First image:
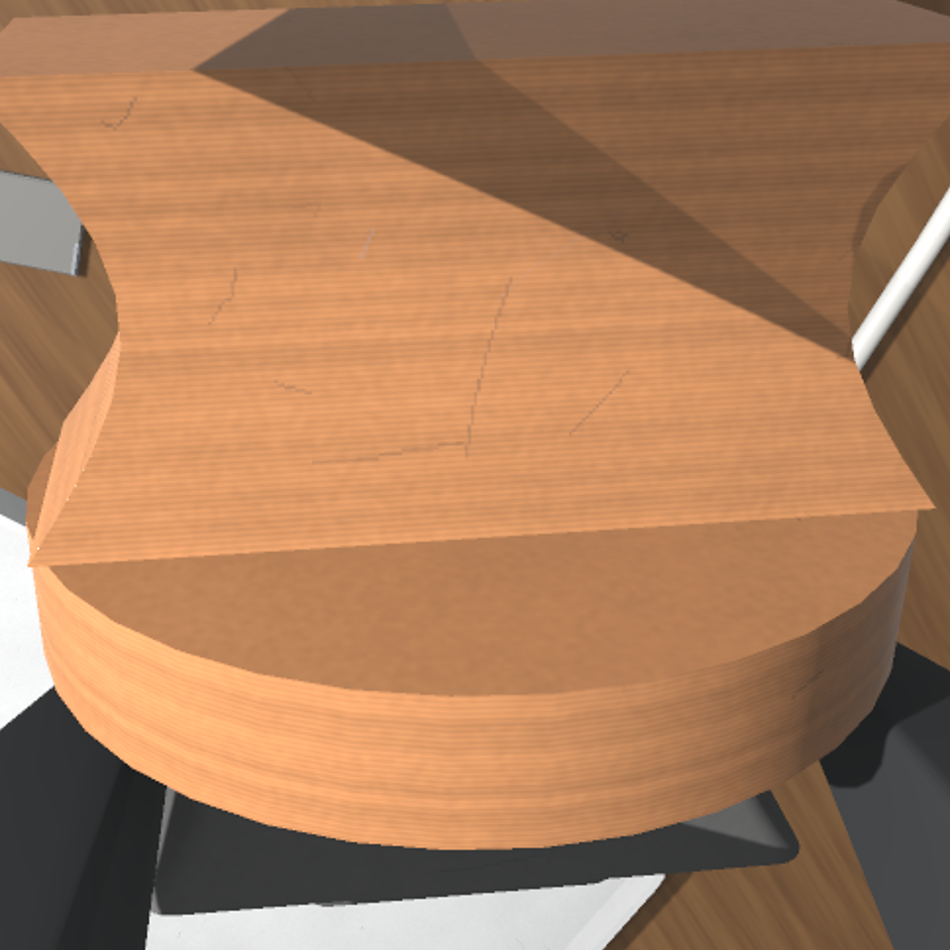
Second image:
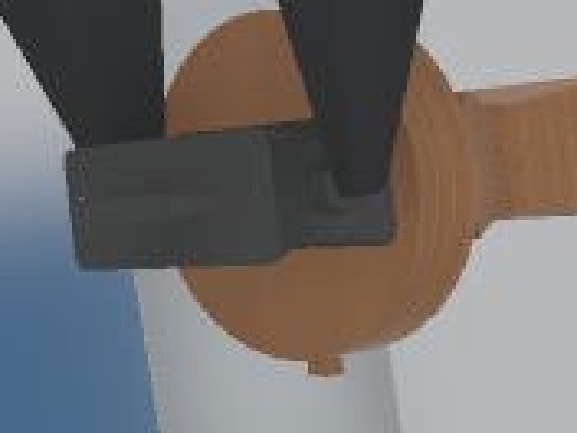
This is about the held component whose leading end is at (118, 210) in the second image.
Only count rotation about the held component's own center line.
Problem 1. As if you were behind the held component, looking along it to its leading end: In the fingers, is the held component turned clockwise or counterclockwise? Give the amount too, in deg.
Counterclockwise, 5 deg
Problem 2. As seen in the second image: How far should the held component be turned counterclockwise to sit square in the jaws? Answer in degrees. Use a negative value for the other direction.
5
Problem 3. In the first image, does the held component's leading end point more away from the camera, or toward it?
Away
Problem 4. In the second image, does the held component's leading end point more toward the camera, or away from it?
Toward
